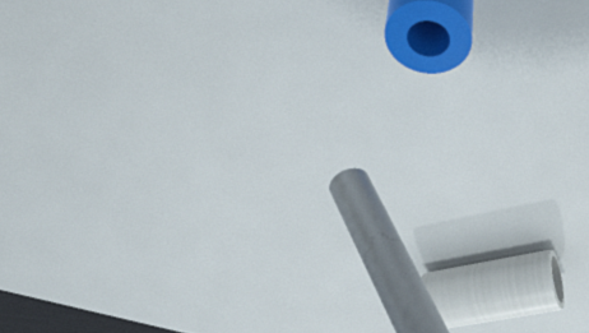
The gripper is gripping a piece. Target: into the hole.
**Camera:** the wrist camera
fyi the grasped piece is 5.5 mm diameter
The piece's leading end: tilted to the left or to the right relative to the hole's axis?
left

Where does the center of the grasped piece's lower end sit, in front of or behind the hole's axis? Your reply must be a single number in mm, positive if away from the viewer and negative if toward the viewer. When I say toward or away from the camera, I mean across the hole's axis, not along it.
5.4
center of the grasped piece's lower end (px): (347, 180)
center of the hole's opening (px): (428, 39)
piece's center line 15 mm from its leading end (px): (389, 265)
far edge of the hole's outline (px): (425, 56)
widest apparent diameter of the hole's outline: 44 px
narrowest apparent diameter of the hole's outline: 36 px
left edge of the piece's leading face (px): (331, 183)
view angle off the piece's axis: 48°
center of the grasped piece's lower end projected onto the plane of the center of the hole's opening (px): (367, 58)
